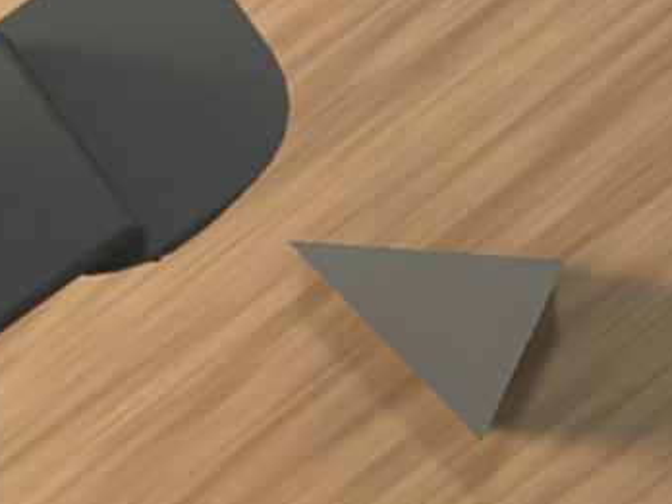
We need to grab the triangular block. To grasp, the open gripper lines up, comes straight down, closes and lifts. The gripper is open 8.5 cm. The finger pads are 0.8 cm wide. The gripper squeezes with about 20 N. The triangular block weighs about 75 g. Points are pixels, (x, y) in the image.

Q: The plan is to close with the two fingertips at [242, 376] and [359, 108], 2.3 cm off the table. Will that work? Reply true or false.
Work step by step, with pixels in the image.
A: Way in: clear.
The fingers overlap it by 1.9 cm from their tips.
Width at the pads: 0.3 cm
Once gripped, the pads press on it about 20° from head-on.
Weight: about 75 g
Center of mass: [444, 313], 4.5 cm horizontally from the middle of where it's gripped
The pads can hold that.
Answer: true
